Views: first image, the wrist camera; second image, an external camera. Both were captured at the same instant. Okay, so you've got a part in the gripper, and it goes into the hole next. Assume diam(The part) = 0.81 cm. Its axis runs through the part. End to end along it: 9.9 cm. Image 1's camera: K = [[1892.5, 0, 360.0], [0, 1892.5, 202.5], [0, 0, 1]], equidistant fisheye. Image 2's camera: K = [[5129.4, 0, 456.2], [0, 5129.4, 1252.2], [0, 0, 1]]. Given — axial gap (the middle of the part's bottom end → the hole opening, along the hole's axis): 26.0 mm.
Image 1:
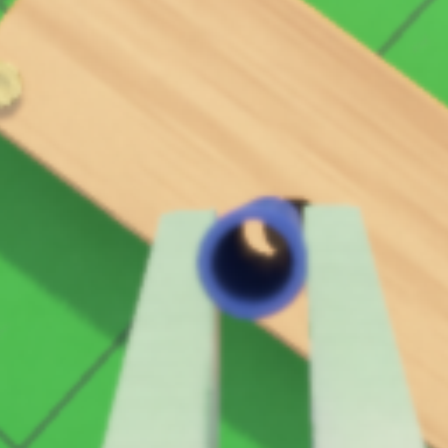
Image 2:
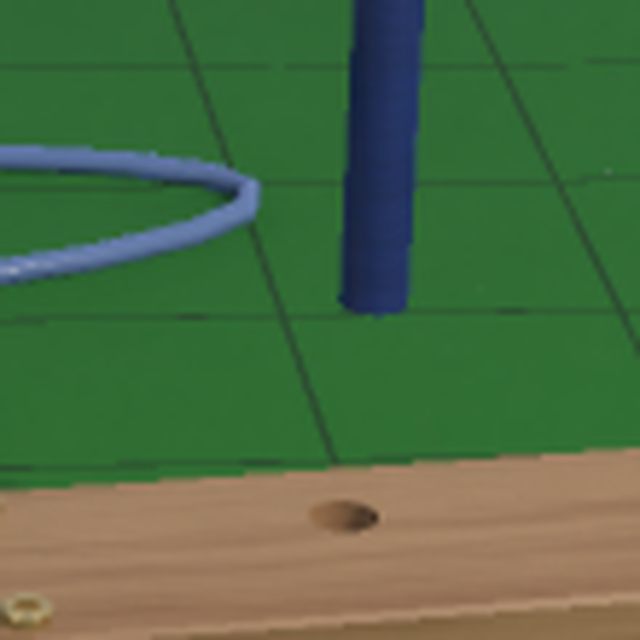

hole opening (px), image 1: x=293, y=227
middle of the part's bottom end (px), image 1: x=269, y=228
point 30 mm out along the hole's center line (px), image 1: x=300, y=230
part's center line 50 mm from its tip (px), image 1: x=263, y=241
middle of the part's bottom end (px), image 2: x=373, y=302
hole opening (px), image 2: x=343, y=516
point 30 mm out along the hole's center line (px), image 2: x=353, y=278
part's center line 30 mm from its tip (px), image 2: x=386, y=51
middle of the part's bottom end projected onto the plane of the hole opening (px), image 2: x=363, y=507
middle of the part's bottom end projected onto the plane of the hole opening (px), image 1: x=266, y=226
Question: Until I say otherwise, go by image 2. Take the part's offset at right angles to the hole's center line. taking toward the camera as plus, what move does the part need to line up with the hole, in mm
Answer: +2.8 mm
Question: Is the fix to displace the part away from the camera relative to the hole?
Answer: No
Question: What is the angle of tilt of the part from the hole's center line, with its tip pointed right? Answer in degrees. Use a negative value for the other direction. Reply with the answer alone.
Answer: 0
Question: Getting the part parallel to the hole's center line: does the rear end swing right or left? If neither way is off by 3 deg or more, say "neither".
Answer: neither
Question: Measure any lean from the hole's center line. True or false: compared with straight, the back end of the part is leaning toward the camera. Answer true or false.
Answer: false
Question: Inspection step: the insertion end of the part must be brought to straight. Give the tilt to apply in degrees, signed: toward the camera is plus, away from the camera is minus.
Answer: -2°
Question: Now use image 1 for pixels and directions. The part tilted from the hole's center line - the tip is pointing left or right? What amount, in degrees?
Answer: right, 1 deg
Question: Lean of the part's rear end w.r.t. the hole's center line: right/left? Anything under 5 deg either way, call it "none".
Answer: none
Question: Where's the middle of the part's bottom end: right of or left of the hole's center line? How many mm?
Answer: left, 3.7 mm
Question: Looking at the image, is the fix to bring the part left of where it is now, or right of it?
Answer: The fix is to bring it right.
